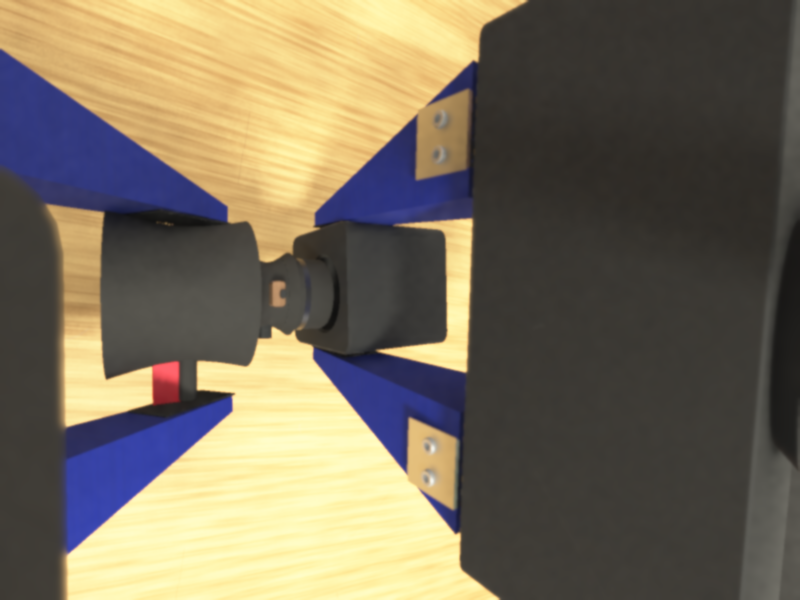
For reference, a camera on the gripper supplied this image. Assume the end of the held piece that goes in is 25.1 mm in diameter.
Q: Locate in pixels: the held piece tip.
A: (320, 294)
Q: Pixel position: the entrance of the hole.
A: (322, 293)
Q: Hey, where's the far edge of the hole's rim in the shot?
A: (308, 294)
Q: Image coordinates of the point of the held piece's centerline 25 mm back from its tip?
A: (249, 294)
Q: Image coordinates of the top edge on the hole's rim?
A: (321, 257)
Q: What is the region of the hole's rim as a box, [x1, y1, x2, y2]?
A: [308, 257, 338, 330]
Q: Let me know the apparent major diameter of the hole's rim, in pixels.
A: 73
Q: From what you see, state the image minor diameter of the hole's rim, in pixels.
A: 30
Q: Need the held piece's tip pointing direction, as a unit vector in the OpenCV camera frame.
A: [0.84, 0.00, 0.54]
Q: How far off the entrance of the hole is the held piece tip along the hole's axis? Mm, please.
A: 0.6 mm
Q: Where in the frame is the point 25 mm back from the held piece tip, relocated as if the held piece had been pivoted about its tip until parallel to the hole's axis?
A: (250, 295)
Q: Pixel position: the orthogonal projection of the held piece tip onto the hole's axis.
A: (321, 293)
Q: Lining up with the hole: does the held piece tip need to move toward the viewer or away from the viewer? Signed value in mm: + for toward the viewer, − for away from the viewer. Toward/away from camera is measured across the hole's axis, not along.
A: +0.6
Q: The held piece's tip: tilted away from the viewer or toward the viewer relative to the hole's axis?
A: Toward
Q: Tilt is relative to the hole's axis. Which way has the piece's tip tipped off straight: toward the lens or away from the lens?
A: Toward the lens, by 2°.
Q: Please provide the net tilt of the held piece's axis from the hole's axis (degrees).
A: 2
